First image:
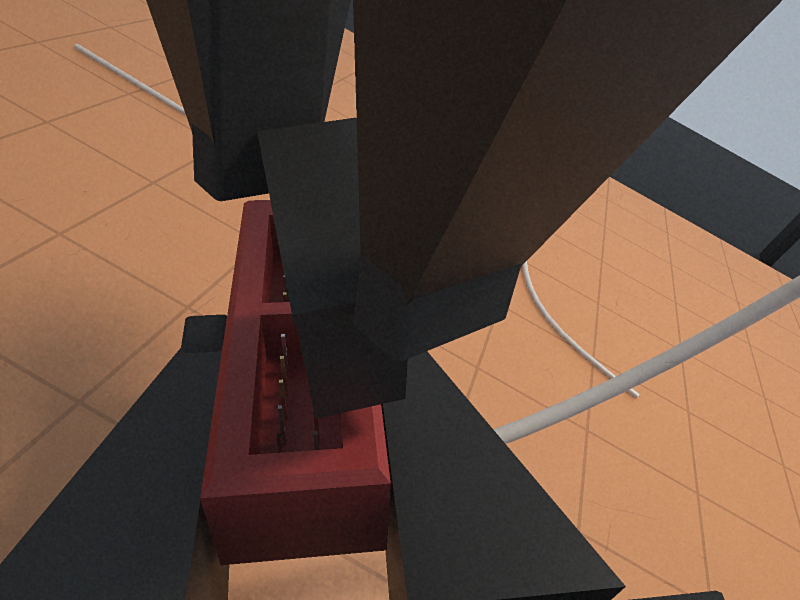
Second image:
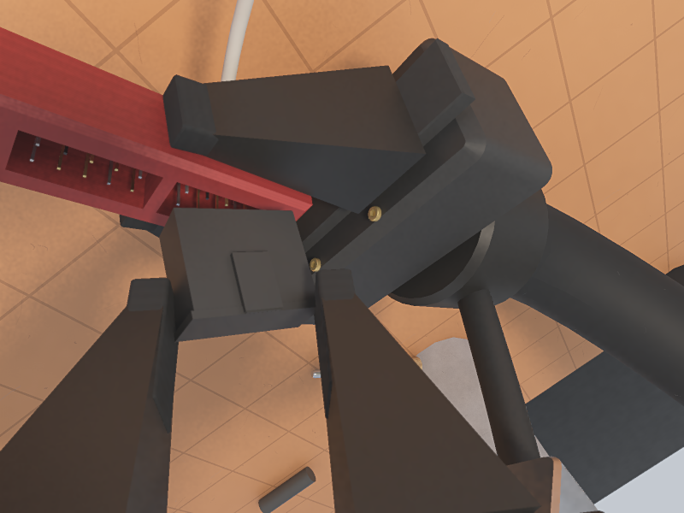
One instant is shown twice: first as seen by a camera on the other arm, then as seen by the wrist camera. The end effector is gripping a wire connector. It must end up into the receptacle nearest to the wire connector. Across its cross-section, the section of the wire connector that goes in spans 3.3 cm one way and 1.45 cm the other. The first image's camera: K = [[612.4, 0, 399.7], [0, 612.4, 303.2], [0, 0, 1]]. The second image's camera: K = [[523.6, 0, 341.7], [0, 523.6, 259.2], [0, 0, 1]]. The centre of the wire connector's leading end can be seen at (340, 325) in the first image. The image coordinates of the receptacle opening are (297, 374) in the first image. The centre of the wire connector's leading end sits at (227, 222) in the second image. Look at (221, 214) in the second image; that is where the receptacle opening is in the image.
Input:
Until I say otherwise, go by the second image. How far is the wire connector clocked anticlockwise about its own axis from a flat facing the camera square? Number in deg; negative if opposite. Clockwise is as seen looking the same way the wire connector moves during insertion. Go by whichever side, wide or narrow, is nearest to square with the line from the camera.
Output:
-26
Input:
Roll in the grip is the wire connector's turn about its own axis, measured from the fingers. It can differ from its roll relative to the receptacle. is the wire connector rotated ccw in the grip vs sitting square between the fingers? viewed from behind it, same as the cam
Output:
no
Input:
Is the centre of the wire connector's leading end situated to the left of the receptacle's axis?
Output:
No
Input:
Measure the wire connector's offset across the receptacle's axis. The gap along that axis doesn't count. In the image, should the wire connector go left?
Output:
Yes
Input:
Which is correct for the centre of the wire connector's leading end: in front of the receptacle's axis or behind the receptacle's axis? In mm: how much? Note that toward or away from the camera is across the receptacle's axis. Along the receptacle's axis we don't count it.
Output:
In front, 8.2 mm
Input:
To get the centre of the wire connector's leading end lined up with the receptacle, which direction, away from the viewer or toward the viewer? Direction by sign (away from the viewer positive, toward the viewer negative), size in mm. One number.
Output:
8.2
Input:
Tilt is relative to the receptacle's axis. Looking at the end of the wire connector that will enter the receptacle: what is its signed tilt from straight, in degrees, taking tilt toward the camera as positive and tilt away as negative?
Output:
8°
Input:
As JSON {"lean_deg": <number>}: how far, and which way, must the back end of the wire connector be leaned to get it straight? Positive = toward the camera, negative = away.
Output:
{"lean_deg": 8}
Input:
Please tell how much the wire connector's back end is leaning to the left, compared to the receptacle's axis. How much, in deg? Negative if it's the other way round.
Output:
-10
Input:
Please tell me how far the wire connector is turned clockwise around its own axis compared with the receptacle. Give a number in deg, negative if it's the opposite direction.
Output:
-8
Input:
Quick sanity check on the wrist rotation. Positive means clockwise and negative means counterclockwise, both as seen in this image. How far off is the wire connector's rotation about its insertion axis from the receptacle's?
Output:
-8°
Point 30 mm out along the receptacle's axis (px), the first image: (283, 233)
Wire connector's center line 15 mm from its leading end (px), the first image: (335, 270)
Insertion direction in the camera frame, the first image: [-0.04, 0.76, 0.64]
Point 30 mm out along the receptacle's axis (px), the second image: (223, 305)
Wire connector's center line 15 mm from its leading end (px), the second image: (239, 272)
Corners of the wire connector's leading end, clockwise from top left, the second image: (173, 206), (292, 209), (271, 235), (158, 236)
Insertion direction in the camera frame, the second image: [-0.14, -0.84, 0.53]
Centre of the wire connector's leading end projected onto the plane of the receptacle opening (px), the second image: (226, 196)
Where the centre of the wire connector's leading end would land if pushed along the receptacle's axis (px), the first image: (341, 362)
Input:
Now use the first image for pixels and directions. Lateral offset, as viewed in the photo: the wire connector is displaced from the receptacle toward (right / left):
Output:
Right
